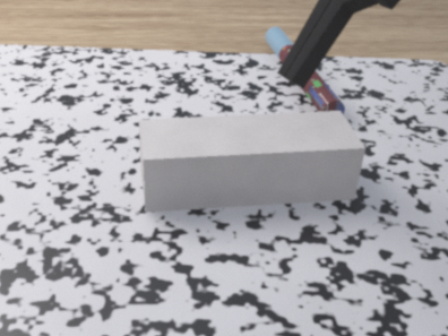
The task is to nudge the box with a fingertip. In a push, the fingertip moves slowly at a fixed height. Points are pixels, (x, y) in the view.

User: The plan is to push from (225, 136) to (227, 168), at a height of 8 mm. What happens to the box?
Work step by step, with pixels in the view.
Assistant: In the view, it goes mostly down.
The center of mass is at (246, 159). Projected to the push's height, it's at (245, 171).
The push's line passes left of the center of mass.
Pushing down, left of the center of mass, turns it counterclockwise.
Answer: It slides, and turns counterclockwise by about 20° (seen from above).
